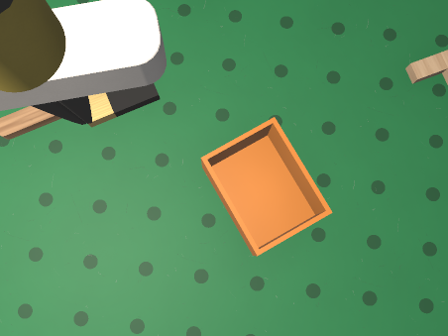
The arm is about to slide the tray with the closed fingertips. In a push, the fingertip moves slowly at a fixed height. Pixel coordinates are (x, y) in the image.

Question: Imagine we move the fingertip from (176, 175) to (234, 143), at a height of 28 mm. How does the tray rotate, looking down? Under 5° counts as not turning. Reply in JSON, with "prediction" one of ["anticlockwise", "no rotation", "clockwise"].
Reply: {"prediction": "clockwise"}
